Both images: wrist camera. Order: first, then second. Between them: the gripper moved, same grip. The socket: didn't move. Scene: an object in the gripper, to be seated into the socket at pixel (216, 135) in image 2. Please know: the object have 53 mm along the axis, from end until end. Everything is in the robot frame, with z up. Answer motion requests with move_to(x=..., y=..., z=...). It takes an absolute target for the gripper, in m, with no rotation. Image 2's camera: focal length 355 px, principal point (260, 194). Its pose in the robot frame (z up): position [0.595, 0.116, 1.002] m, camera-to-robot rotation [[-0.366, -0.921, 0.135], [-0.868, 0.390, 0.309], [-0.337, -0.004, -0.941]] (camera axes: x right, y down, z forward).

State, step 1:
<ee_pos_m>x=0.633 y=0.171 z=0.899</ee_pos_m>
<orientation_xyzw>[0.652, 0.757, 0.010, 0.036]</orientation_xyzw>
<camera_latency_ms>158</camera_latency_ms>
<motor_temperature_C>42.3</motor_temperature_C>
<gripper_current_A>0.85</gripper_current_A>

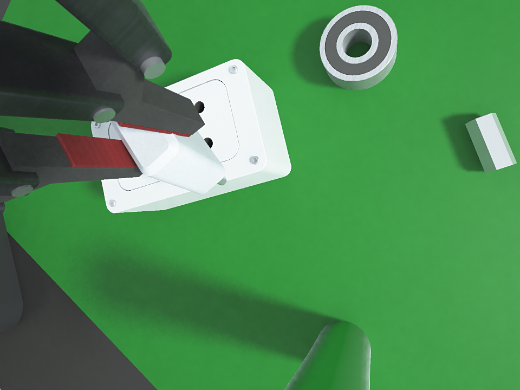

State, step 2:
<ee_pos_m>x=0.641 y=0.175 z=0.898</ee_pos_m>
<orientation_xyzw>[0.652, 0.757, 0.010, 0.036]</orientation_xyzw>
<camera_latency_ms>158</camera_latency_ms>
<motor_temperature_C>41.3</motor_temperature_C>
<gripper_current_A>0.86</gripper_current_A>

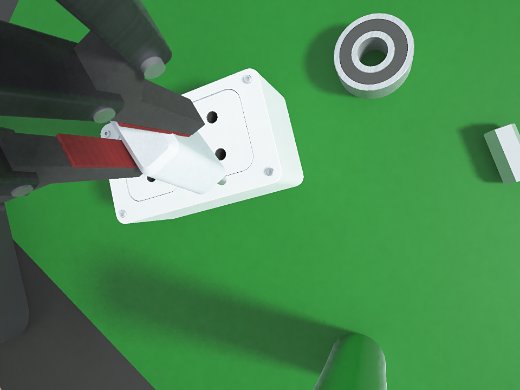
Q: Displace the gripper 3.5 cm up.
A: move_to(x=0.641, y=0.175, z=0.933)
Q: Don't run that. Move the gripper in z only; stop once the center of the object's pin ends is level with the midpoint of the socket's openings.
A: move_to(x=0.641, y=0.175, z=0.885)
